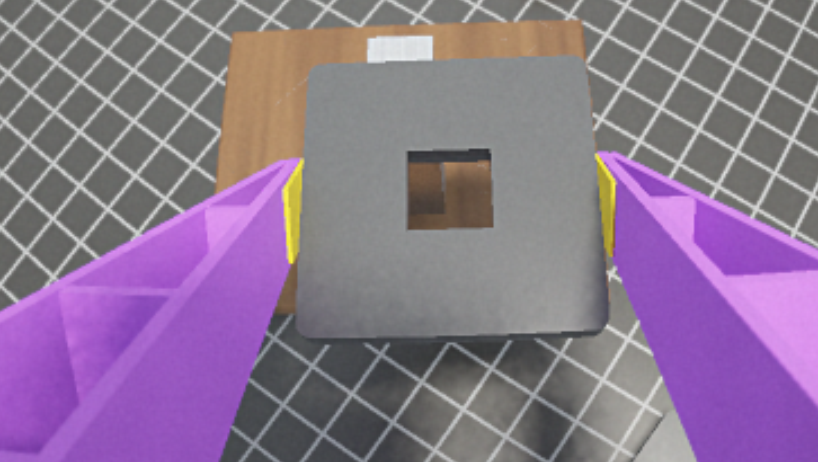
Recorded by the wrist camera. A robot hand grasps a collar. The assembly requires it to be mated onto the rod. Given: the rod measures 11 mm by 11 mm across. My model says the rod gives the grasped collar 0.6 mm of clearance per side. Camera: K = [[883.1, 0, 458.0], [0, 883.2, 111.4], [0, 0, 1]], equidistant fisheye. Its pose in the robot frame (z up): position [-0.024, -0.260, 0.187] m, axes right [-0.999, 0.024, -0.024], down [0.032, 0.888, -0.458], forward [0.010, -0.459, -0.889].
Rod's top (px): x=399, y=64
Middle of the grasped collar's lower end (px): x=450, y=200
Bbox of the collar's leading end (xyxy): [301, 69, 606, 344]
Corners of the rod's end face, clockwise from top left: x=368, y=38, x=432, y=35, x=432, y=92, x=366, y=94
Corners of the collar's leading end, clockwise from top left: x=313, y=78, x=582, y=69, x=606, y=336, x=301, y=344
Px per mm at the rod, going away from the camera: 5.1
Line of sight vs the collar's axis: 21.5 degrees
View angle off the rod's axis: 30.8 degrees
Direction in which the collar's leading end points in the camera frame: [0.03, 0.46, 0.89]
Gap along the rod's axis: 6.1 mm
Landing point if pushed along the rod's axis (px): x=451, y=215

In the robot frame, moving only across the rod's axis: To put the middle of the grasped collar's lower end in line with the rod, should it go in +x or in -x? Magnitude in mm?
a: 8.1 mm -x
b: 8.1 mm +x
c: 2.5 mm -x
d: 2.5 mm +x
b

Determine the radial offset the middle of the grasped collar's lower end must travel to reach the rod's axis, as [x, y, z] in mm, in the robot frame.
[8.1, -27.0, 0.0]

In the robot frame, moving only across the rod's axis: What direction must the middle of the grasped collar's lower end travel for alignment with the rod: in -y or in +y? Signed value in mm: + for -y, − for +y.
27.0

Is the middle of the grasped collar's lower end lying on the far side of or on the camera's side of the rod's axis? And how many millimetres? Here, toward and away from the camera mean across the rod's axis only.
Camera's side, 27.8 mm

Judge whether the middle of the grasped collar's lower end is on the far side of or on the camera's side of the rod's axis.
Camera's side

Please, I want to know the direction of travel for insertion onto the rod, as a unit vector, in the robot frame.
[0.00, 0.00, -1.00]

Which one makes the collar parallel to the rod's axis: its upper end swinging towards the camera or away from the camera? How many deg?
Away, 0.1 degrees
